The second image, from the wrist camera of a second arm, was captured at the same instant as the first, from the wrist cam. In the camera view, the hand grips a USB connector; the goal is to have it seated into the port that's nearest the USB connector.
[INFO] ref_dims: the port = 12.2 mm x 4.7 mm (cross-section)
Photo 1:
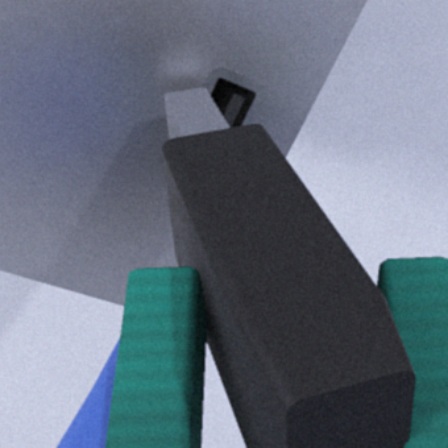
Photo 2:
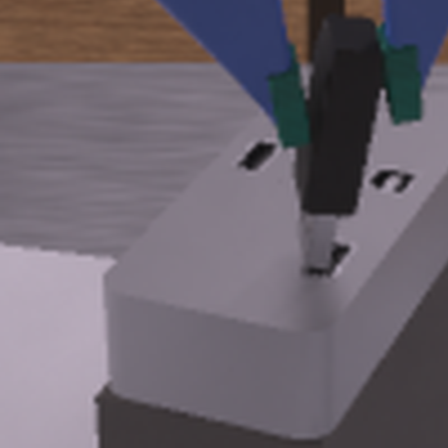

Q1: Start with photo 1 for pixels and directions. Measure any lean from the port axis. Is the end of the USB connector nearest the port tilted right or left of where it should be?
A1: left

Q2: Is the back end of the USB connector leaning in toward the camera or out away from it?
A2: away

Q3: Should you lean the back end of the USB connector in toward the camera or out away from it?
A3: toward

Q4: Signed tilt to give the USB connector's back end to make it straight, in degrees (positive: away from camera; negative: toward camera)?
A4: -7°

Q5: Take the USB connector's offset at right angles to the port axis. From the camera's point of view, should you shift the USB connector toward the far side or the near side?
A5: The far side

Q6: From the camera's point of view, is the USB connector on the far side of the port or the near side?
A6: The near side

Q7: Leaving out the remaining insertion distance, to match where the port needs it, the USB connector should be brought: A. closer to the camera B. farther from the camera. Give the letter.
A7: B

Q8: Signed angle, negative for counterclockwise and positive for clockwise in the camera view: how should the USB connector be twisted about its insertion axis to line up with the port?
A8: 30°

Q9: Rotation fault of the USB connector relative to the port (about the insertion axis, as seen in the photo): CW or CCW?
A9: CCW

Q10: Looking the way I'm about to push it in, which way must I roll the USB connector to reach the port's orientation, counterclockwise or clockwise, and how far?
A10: Clockwise, 30°.

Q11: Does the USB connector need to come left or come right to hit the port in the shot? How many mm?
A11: Right, 2.9 mm
